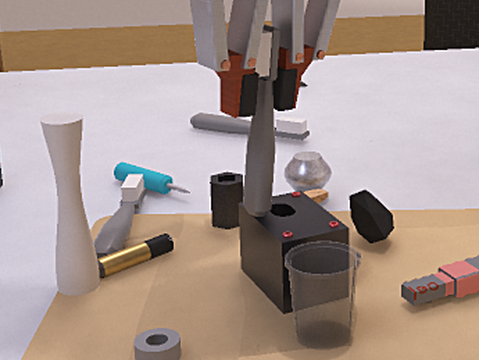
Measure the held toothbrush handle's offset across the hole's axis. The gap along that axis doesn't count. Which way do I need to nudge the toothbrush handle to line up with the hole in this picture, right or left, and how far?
Right, 12.8 mm
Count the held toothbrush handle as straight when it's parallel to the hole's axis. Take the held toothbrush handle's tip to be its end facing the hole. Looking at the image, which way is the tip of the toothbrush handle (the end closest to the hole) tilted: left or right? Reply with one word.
left
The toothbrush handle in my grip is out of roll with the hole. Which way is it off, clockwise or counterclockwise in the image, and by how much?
Counterclockwise, by 17°.
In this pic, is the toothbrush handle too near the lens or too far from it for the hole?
Too near
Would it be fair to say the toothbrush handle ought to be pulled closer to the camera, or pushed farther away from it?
pushed
